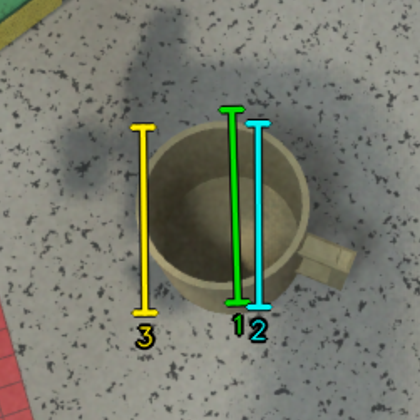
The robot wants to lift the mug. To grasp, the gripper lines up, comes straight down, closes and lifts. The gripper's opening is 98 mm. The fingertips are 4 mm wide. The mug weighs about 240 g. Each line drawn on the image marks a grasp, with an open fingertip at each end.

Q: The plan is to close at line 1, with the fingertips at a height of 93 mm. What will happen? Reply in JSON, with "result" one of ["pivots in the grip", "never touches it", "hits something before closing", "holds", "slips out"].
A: {"result": "never touches it"}
